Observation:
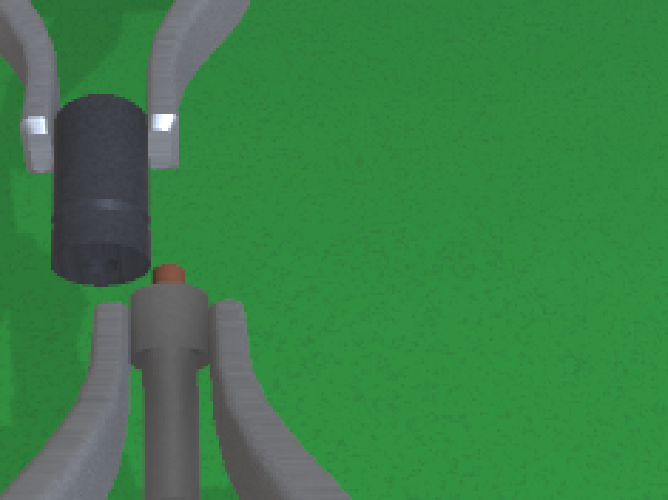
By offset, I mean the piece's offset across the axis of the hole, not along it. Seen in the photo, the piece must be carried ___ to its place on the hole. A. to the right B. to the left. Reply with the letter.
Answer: B

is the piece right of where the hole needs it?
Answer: yes

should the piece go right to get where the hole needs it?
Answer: no
